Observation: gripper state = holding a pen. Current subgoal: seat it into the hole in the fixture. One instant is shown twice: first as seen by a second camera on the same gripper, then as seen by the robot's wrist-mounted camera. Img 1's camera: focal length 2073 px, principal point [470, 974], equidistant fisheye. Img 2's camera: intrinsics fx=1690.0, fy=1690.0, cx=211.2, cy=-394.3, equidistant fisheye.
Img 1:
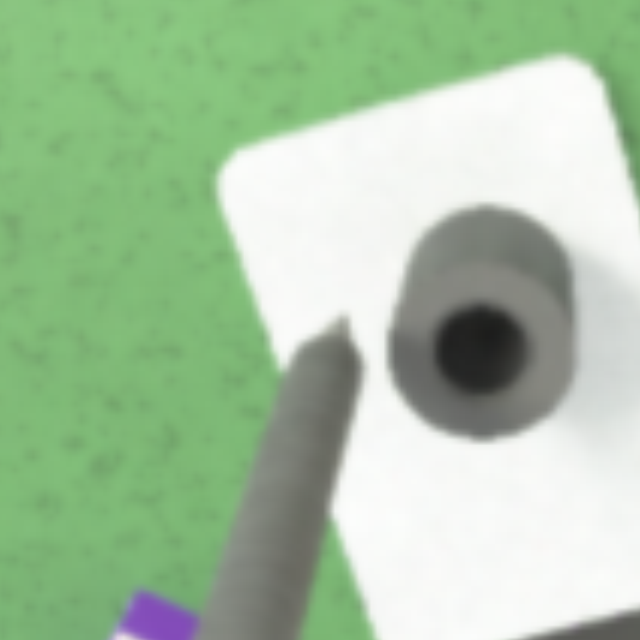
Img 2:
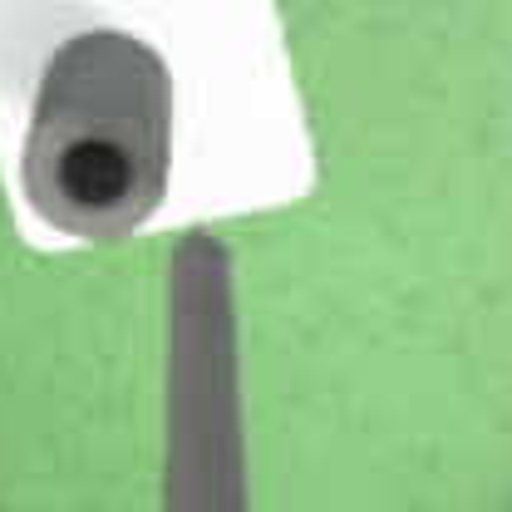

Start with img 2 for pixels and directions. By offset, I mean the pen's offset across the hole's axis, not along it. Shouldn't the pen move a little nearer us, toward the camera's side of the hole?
Yes

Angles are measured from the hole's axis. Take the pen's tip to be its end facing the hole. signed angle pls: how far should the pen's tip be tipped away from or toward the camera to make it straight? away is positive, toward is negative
-6°

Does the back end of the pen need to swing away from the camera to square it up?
Yes
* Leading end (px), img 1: [344, 314]
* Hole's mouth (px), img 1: [481, 353]
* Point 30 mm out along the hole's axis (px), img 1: [473, 429]
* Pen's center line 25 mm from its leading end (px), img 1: [319, 394]
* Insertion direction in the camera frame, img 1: [0.03, -0.54, 0.84]
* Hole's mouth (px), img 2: [93, 175]
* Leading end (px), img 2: [198, 217]
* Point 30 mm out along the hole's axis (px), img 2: [77, 267]
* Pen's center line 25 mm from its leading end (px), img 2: [200, 280]
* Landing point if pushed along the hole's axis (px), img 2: [198, 212]
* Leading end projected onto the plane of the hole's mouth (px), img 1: [345, 311]

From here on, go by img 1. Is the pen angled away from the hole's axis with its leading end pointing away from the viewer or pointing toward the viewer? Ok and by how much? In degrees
6 degrees toward

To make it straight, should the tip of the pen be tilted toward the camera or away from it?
The tip should be tilted 6° away from the camera.
